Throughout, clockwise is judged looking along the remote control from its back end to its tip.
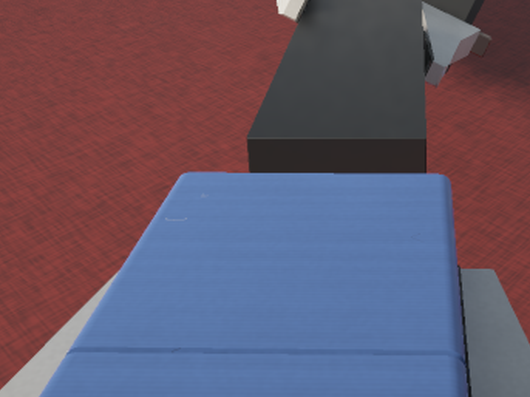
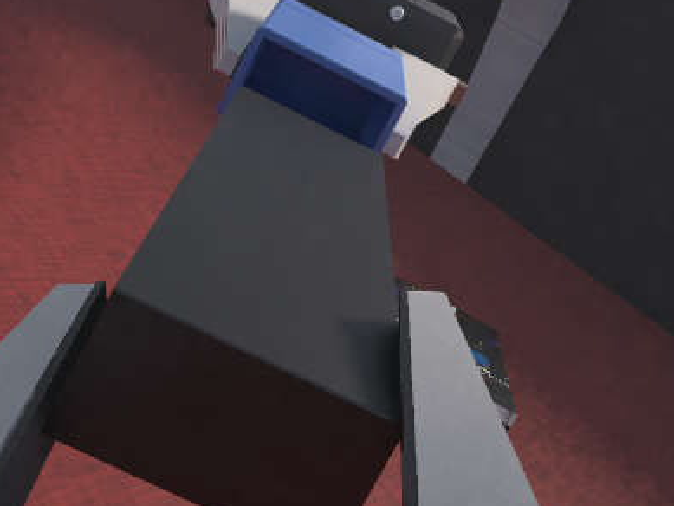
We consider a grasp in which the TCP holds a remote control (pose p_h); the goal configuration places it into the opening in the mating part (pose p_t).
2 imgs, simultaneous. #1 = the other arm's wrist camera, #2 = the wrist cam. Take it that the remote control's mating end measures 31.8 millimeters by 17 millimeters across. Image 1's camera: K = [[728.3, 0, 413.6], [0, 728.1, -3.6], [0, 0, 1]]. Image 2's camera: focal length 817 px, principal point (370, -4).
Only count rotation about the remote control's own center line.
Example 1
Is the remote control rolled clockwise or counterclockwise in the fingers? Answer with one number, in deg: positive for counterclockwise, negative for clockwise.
-26
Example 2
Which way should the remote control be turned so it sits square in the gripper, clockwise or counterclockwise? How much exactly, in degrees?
counterclockwise, 26 degrees
